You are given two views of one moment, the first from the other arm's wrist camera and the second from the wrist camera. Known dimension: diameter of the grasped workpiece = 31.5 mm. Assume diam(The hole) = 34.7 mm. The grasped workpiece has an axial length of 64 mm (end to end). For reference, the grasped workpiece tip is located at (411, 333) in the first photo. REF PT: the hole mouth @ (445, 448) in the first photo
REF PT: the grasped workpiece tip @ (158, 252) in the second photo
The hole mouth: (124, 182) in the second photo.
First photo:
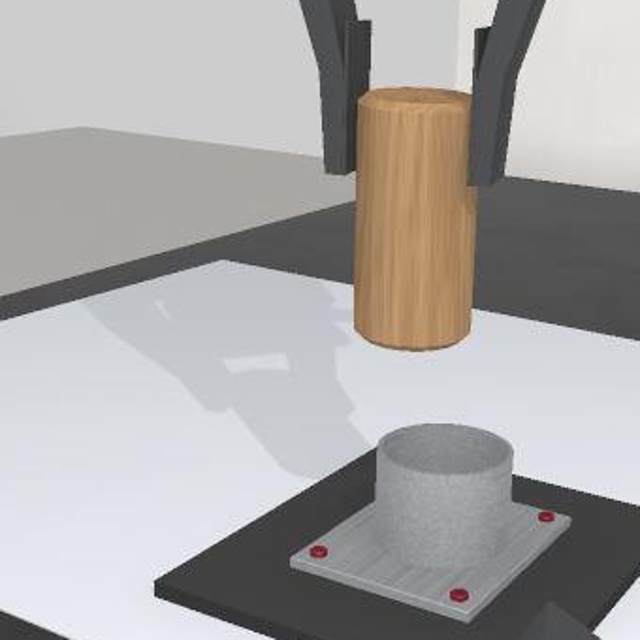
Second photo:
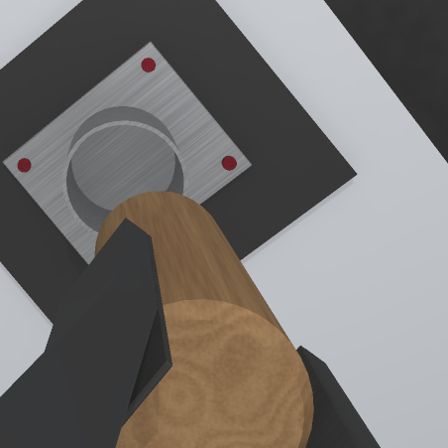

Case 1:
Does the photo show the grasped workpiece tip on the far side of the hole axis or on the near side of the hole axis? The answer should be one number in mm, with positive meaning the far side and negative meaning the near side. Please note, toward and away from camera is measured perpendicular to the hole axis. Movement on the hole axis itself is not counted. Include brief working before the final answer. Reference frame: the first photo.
The first photo: tip at (411, 333), hole at (445, 448)
The second photo: tip at (158, 252), hole at (124, 182)
Let g be the gap along the axis, d the offset away from the first photo's camera, and s the offset to the right in the first photo
s ≈ -10.3 mm
In the first photo it looks 30.1 mm out along the axis: 0.93 g + 0.38 d + 0.01 s = 30.1
In the second photo it looks 17.2 mm out along the axis: 0.28 g + 0.85 d - 0.44 s = 17.2
Solving: g = 30.5 mm, d = 4.9 mm
=> 4.9
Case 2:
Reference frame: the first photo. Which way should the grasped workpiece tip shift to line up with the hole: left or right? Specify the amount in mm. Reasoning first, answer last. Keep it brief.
Tip at (411, 333), hole at (445, 448)
Gap along the axis ≈ 30.6 mm
Pushed straight in, it lands at (408, 439)
Its miss has a component of 37.7 px left
Scale that way ≈ 3.65 px/mm
Offset = 37.7 / 3.65 = 10.3 mm
=> 10.3 mm right
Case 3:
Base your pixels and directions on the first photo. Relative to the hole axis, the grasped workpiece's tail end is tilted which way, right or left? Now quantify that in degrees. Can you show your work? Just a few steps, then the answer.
Tip at (411, 333)
50 mm back along its center line: (418, 149)
If it were straight, that would be at (418, 147)
The difference has a component of 0.4 px left
At about 3.9 px/mm, that's 0.4 / 3.9 = 0.1 mm
Its tail end leans asin(0.1 / 50) = 0° that way
=> 0 degrees
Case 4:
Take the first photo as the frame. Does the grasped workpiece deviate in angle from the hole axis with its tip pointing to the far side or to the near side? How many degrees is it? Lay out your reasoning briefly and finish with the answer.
If it were straight, the grasped workpiece would be seen about 73° from end-on
It's seen about 70° from end-on
Its tail end leans 73 - 70 = 3° to the near side, so its tip points to the far side
=> 3 degrees to the far side
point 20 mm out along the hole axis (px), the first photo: (448, 378)
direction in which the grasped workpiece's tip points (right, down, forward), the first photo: [-0.04, 0.95, 0.32]
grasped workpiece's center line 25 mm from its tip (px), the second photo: (171, 295)
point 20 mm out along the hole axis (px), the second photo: (126, 204)
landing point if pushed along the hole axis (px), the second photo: (150, 210)
